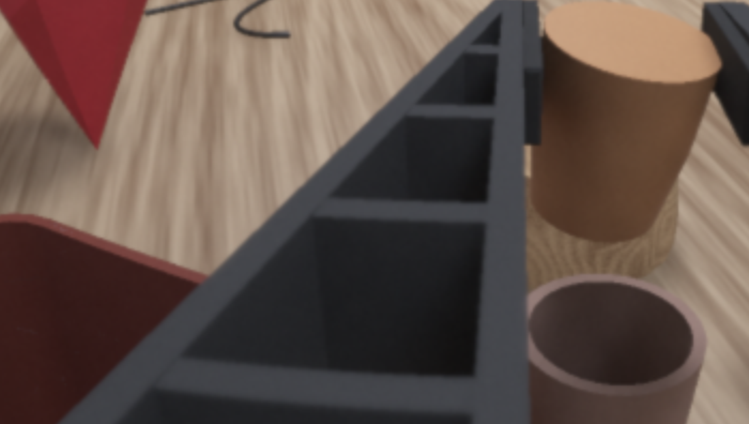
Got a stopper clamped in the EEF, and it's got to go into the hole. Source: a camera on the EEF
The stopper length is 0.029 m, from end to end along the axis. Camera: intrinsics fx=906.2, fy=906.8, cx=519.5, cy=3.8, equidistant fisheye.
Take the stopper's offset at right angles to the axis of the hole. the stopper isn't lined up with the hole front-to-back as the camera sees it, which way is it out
back, away from the camera
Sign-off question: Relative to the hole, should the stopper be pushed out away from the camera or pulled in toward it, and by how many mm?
In toward the camera, 12 mm
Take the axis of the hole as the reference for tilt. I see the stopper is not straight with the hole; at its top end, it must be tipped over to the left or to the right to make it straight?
It must be tipped to the left.
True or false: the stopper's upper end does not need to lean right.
true
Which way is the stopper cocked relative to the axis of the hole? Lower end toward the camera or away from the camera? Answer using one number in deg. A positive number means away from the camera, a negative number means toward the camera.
+2
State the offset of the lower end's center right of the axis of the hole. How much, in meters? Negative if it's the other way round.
-0.006
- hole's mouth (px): (611, 329)
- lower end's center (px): (593, 203)
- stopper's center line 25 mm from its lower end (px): (628, 61)
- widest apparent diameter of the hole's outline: 165 px
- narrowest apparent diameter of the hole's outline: 102 px
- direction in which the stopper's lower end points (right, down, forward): [-0.17, 0.91, 0.38]
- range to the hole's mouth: 14.1 cm
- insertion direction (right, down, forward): [-0.08, 0.94, 0.32]
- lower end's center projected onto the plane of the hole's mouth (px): (582, 278)
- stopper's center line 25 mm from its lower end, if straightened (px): (613, 56)
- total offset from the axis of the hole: 0.014 m
